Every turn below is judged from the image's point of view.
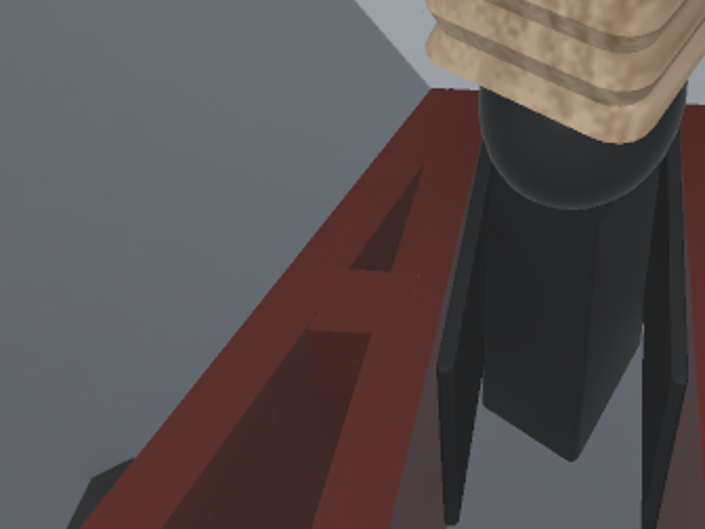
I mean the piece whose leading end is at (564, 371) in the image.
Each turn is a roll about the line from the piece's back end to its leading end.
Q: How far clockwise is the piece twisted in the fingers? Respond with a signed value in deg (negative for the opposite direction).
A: 28
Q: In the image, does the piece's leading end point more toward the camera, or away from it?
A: away
